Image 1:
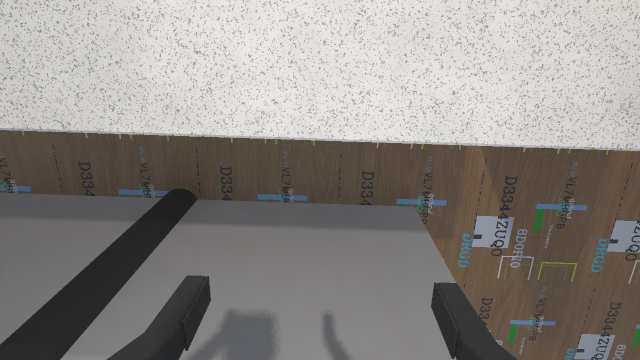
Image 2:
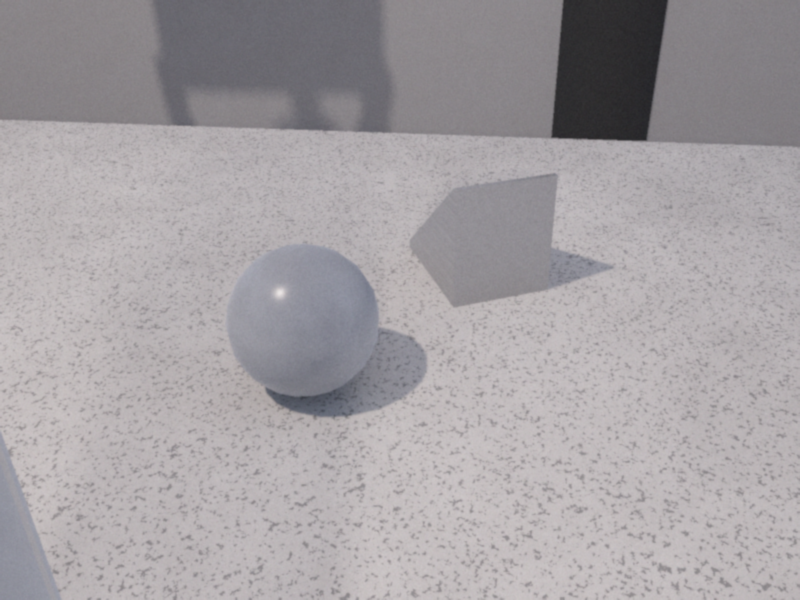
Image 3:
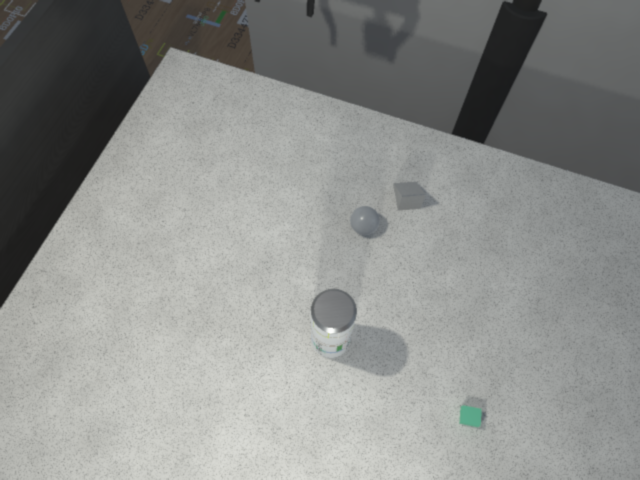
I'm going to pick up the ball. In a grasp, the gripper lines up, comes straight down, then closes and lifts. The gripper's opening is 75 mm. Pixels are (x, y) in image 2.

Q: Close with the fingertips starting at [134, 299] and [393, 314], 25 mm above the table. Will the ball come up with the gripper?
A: Yes.
